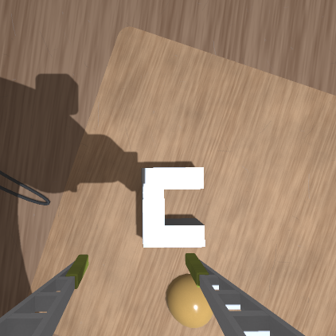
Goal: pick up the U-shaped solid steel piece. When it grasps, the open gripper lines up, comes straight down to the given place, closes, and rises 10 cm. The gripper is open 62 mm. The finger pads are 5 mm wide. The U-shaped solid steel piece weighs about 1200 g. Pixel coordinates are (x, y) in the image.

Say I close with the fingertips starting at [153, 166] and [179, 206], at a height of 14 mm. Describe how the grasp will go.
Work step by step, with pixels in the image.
Way in: clear.
The fingers overlap it by 18 mm from their tips.
Width at the pads: 35 mm
Once gripped, the pads press on it about 30° from head-on.
Weight: about 1200 g
Center of mass: [166, 204], 35 mm horizontally from the middle of where it's gripped
That's more twist than the pads can resist.
Answer: It swings in the fingers, since they grip too far from its center of mass.
